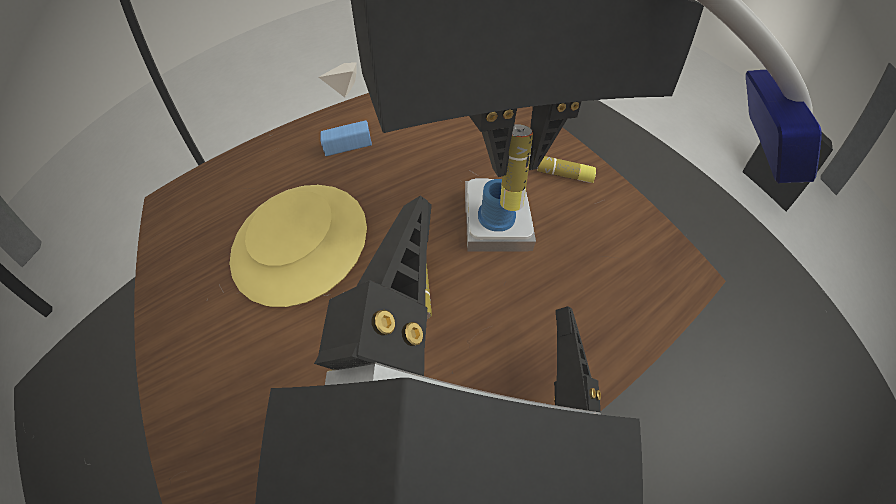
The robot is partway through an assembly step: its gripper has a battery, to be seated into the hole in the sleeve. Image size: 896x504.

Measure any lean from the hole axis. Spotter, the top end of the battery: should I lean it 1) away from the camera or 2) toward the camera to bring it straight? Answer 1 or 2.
2
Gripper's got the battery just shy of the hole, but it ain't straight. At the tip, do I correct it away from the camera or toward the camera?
Away
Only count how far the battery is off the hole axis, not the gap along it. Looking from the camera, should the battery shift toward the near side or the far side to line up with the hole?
Far side
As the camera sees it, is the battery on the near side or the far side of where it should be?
the near side
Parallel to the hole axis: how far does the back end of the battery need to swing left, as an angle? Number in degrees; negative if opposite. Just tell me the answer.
-3
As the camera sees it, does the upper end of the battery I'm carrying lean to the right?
No
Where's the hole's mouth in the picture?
(500, 190)
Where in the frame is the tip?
(511, 203)
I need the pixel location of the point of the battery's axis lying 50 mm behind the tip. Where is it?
(519, 130)
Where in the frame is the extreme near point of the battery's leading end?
(510, 211)
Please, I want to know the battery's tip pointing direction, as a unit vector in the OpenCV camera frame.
[0.04, 0.67, 0.74]
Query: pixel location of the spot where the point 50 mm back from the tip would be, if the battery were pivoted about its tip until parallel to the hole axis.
(524, 136)
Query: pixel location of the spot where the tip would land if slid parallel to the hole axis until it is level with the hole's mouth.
(511, 206)
